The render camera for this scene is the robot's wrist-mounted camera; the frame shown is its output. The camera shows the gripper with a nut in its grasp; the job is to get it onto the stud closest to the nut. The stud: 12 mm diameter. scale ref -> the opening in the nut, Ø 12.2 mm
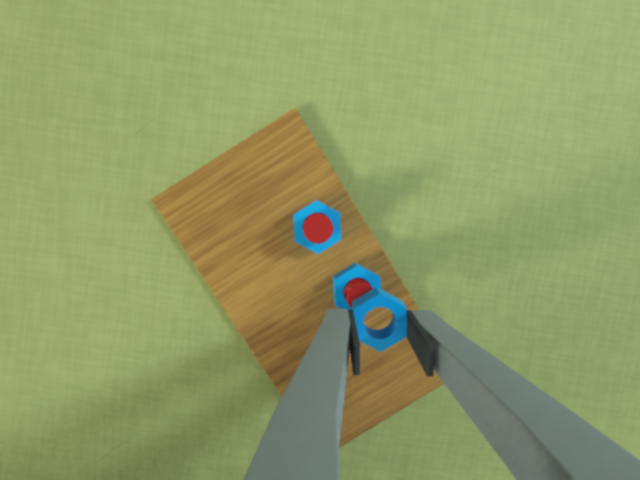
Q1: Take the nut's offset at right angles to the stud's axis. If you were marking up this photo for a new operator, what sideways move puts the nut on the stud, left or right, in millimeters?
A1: Left, 5.9 mm
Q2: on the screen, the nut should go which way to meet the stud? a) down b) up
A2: b
